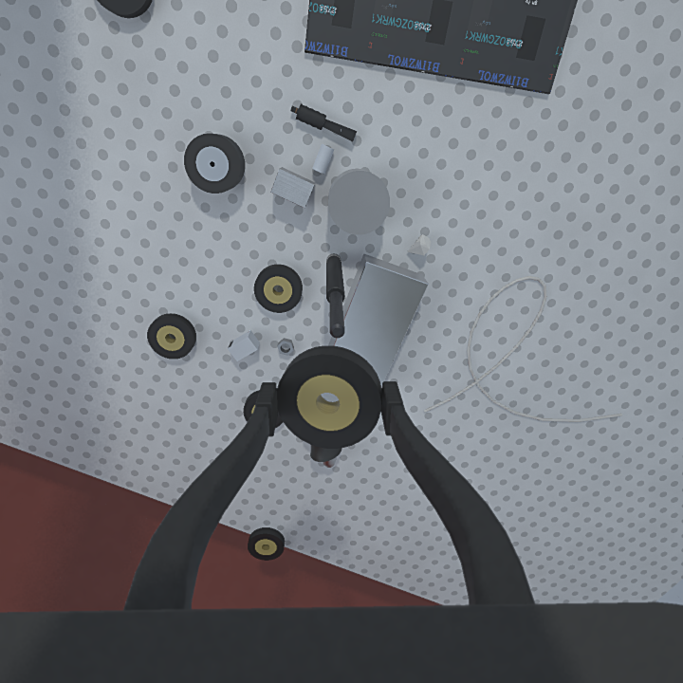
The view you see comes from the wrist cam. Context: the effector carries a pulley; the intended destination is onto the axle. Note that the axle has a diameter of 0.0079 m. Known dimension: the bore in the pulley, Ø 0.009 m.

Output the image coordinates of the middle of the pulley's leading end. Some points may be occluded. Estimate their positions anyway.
[331, 391]

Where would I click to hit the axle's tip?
[337, 332]

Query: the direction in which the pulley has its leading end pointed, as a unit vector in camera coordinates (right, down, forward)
[0.13, -0.36, 0.92]

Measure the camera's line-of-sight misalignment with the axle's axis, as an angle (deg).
23°

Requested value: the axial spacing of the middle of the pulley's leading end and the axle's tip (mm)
58 mm

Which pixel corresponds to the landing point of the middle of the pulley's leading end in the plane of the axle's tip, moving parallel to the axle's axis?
[330, 334]

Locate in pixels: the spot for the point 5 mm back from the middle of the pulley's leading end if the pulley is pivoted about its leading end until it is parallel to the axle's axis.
[331, 398]

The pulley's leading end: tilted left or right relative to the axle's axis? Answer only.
right

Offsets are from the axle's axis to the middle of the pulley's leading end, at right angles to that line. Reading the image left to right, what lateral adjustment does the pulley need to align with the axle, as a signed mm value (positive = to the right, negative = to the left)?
+3 mm

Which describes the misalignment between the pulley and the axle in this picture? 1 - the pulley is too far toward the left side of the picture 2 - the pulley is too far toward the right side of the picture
1

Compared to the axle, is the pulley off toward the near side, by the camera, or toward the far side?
Toward the far side, 1 mm.

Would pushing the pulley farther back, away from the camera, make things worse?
Yes

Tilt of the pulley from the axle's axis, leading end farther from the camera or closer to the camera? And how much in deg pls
farther, 3°
